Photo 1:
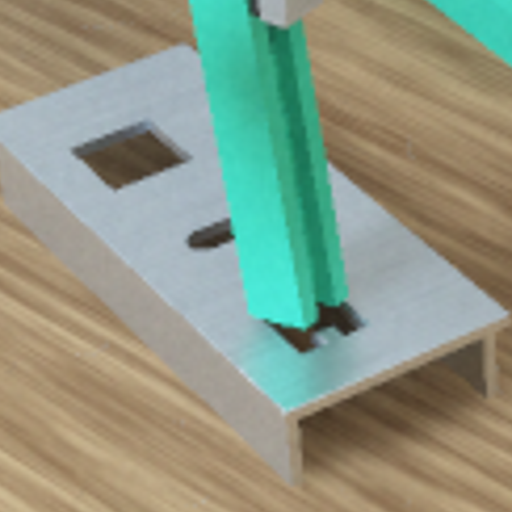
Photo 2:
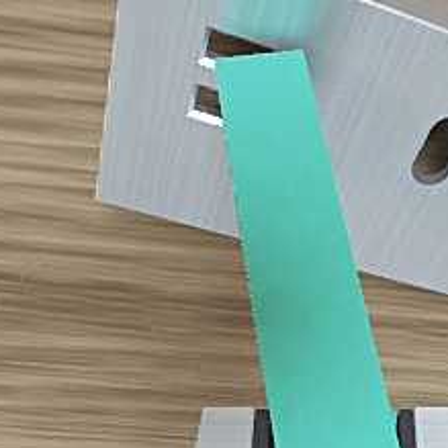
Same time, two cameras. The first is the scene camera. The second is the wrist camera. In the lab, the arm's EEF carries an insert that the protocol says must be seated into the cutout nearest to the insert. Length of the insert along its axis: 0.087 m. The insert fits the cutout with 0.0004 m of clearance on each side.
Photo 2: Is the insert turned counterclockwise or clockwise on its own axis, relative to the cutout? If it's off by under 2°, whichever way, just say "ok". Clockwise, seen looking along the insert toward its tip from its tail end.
Counterclockwise
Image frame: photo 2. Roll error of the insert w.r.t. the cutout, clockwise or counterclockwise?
Counterclockwise
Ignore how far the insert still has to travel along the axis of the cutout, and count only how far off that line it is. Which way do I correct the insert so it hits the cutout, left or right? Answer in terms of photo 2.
left
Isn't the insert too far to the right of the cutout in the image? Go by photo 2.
Yes
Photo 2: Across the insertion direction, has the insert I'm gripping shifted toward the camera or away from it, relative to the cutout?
It has shifted toward the camera.
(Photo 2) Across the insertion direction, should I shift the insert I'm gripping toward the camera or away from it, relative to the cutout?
I should shift it away from the camera.
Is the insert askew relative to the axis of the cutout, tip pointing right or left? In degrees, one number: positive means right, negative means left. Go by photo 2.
-10
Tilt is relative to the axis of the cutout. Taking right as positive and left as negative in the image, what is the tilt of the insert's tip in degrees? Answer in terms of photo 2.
-10°
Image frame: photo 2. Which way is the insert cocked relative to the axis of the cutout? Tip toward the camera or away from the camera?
Toward
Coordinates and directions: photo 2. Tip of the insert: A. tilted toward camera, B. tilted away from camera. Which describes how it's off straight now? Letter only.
A
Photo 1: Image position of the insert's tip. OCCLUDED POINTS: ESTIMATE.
x=299, y=309
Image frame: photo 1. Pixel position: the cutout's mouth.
x=313, y=319
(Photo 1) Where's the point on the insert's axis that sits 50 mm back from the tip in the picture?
x=263, y=104
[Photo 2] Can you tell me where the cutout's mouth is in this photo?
x=244, y=88
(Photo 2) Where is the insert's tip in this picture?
x=261, y=90
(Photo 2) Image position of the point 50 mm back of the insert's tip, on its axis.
x=301, y=296
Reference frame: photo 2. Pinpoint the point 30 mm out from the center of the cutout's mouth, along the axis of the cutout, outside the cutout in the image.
x=235, y=194
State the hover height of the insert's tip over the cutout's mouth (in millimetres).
1.8 mm
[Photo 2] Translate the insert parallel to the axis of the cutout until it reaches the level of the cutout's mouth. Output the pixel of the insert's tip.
x=261, y=85
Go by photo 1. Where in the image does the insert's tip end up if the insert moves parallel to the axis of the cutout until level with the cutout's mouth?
x=300, y=316
